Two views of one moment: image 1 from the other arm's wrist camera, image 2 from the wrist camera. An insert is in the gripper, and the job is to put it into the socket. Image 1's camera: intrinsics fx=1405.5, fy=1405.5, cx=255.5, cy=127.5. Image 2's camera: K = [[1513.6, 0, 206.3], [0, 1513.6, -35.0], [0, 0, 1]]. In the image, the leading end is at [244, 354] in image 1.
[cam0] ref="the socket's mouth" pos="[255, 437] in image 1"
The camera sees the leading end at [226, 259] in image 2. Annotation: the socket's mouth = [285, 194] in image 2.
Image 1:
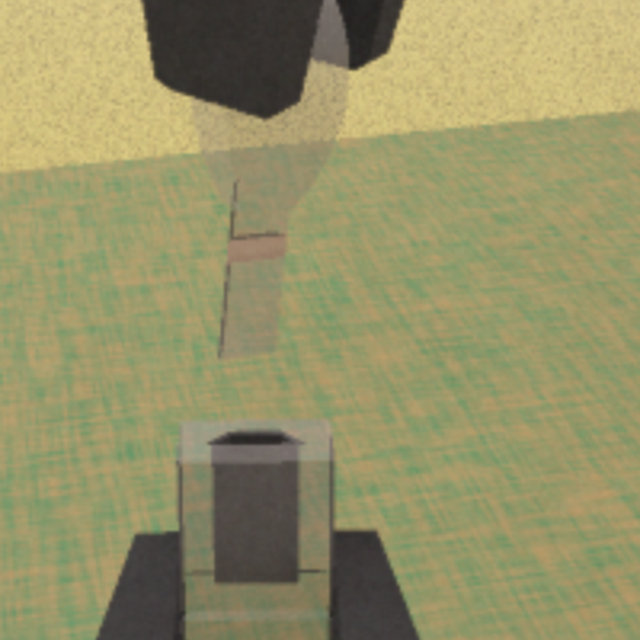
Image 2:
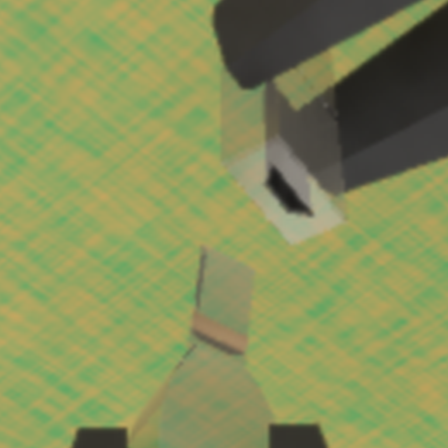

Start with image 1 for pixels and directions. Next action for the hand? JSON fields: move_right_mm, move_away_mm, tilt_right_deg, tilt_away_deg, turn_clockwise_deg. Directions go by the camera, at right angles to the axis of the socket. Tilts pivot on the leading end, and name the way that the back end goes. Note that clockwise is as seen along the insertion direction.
{"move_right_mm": 1.1, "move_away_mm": -8.8, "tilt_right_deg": -6, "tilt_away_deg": -2, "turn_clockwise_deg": 28}
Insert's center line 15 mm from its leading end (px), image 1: [256, 222]
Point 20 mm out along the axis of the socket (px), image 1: [254, 256]
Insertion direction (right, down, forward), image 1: [0.01, 0.95, 0.31]
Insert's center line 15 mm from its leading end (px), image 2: [214, 354]
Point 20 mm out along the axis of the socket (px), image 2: [291, 325]
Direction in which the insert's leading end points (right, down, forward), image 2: [0.09, -0.52, 0.85]
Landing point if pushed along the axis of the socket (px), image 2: [226, 229]
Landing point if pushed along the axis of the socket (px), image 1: [244, 395]
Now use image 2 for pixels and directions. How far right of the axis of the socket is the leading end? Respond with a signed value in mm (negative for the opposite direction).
-7.1
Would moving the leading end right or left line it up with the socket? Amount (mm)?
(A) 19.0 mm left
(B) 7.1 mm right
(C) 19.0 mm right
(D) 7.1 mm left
B
